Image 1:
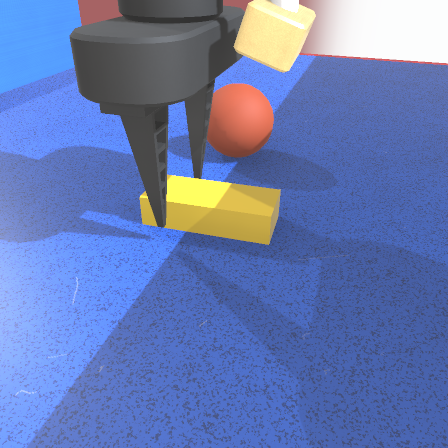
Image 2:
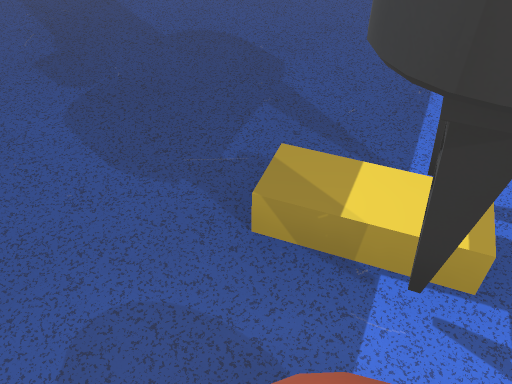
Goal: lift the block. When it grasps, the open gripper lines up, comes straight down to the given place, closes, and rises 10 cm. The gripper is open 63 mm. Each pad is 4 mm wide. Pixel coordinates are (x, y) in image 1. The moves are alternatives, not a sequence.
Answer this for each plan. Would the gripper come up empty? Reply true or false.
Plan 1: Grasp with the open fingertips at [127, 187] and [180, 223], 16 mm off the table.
true
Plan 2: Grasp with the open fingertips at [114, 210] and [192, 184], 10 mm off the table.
true
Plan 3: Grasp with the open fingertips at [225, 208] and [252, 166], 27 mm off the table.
true
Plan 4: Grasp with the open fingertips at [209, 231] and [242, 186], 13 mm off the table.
false
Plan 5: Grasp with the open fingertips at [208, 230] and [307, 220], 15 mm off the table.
true
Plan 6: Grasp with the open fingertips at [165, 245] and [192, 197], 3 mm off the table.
false
